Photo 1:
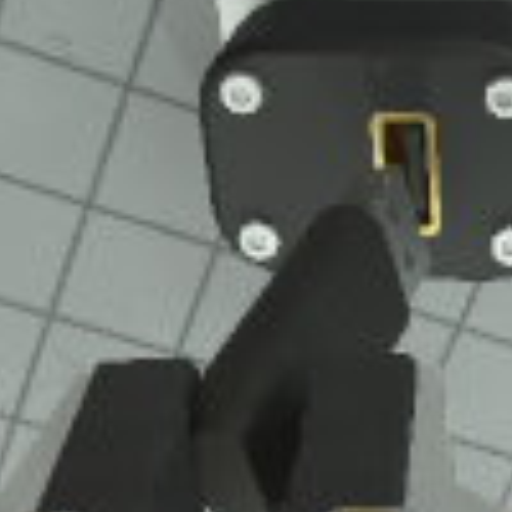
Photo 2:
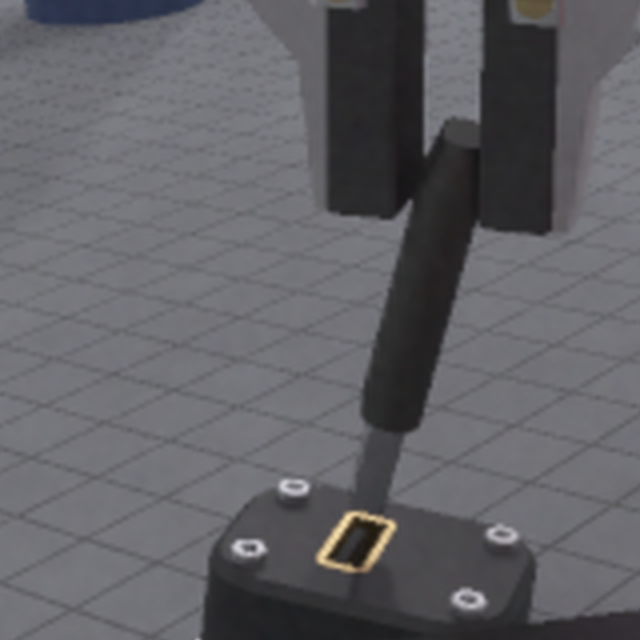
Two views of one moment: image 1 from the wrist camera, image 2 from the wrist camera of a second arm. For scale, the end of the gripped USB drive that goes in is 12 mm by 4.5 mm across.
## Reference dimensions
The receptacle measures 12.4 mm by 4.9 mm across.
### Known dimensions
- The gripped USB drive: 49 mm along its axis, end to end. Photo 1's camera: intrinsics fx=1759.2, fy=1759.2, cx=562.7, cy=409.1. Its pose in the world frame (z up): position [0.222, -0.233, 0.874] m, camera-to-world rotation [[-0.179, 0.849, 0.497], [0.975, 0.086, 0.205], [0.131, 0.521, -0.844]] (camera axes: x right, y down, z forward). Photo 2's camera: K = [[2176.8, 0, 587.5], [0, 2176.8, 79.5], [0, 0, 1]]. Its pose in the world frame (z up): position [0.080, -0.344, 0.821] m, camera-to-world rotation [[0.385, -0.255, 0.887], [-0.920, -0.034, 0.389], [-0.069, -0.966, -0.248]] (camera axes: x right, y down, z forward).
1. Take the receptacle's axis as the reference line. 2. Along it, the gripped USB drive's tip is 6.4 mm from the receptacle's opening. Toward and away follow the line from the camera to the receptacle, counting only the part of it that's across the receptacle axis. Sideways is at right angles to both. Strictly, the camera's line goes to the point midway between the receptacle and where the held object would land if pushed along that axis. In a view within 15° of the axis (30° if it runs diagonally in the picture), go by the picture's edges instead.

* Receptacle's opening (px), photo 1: [406, 174]
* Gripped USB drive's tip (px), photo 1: [397, 217]
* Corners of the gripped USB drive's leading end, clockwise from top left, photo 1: [360, 168], [400, 162], [433, 264], [394, 269]
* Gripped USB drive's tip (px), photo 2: [368, 489]
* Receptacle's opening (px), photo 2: [357, 542]
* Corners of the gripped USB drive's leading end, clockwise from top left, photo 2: [354, 463], [388, 471], [382, 517], [347, 509]
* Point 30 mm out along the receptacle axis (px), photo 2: [384, 323]
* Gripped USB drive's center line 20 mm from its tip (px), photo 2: [406, 348]
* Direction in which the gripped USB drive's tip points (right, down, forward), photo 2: [-0.27, 0.92, 0.28]
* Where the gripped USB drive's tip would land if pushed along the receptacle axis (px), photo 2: [362, 535]
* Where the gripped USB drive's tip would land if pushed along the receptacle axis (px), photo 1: [407, 191]
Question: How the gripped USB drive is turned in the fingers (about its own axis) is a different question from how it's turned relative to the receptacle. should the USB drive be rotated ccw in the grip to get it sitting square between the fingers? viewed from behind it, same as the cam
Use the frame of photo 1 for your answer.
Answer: no
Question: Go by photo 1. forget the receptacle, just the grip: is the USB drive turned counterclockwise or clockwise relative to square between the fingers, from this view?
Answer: counterclockwise
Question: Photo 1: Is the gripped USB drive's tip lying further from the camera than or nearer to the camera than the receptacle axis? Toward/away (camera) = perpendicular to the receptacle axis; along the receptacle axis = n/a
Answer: Further
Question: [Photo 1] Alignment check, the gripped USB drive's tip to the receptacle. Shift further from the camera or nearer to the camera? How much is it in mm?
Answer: 1.8 mm nearer
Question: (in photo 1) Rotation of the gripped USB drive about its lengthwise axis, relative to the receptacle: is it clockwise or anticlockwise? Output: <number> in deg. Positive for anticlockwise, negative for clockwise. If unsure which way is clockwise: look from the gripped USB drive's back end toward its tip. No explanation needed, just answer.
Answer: 13
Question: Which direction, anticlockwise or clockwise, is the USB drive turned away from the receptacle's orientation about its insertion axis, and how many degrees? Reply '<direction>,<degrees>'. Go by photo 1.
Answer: anticlockwise,13
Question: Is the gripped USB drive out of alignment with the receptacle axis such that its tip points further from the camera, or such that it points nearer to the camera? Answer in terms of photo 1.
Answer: Nearer
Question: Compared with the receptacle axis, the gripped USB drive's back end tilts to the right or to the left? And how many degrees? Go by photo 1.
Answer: 6° left
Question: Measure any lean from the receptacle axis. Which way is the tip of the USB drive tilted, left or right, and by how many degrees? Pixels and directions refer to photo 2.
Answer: Left, 7 degrees
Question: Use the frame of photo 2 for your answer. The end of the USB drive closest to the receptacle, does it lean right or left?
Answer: It leans left.
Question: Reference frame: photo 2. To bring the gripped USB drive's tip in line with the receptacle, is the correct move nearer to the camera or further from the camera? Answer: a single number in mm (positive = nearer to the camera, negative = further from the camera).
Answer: 1.9
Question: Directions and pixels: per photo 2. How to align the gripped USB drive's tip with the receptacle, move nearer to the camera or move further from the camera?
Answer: Nearer
